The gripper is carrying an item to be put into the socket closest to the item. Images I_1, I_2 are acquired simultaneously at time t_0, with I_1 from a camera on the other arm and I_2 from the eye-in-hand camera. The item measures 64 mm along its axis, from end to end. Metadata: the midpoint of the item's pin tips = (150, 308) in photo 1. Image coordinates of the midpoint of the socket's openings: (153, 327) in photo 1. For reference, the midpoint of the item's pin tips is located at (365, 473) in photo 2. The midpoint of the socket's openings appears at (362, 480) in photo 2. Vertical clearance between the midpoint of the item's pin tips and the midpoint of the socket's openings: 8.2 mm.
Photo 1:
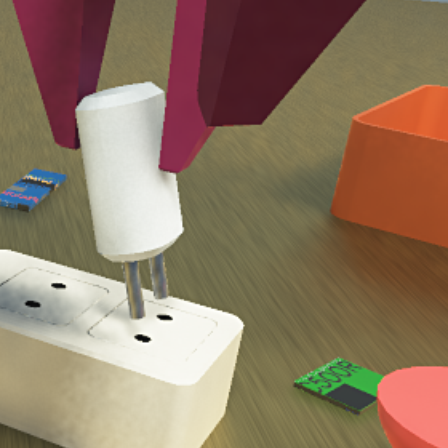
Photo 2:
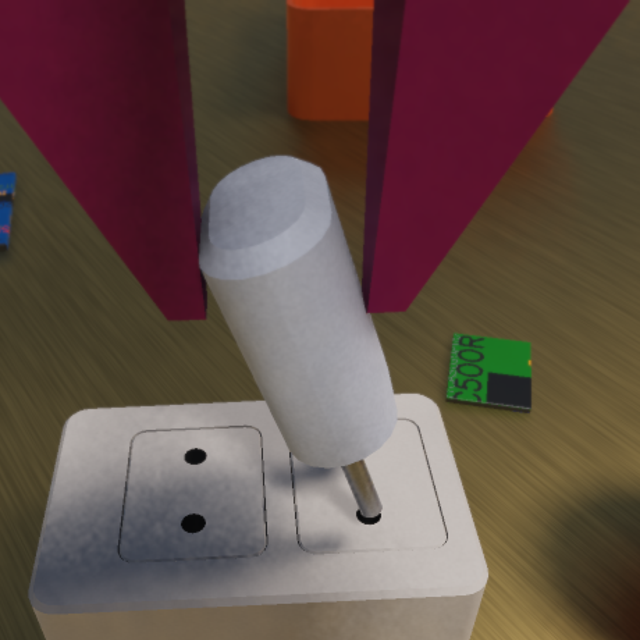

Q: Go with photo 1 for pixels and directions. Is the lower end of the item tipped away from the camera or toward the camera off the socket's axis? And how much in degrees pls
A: Toward, 6 degrees

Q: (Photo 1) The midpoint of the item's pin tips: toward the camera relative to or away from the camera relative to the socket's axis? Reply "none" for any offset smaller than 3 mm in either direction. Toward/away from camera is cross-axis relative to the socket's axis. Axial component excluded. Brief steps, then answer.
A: Photo 1: lower end at (150, 308), socket at (153, 327)
Photo 2: lower end at (365, 473), socket at (362, 480)
Let g be the gap along the axis, d the offset away from photo 1's camera, and s the offset to the right in photo 1
s ≈ -2.0 mm
In photo 1 it looks 5.4 mm out along the axis: 0.92 g + 0.4 d = 5.4
In photo 2 it looks 0.6 mm across the axis (right is positive): -0.46 d + 0.89 s = 0.6
Solving: g = 8.1 mm, d = -5.2 mm
=> Toward

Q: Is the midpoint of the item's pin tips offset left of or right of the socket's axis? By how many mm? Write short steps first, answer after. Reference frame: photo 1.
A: Lower end at (150, 308), socket at (153, 327)
Gap along the axis ≈ 8.2 mm
Pushed straight in, it lands at (145, 333)
Its miss has a component of 6.9 px left
Scale that way ≈ 3.43 px/mm
Offset = 6.9 / 3.43 = 2.0 mm
=> Left, 2.0 mm

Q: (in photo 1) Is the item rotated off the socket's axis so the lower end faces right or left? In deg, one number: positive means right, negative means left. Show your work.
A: Lower end at (150, 308)
50 mm back along its center line: (125, 140)
If it were straight, that would be at (180, 143)
The difference has a component of 54.8 px left
At about 3.64 px/mm, that's 54.8 / 3.64 = 15.1 mm
Its top leans asin(15.1 / 50) = 18° that way, so its lower end points right
=> 18
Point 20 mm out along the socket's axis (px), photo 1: (165, 266)
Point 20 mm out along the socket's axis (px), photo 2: (368, 412)
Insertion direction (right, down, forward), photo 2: [0.04, 0.73, 0.69]
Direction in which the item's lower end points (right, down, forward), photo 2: [0.35, 0.68, 0.65]
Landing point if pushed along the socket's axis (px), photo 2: (363, 500)
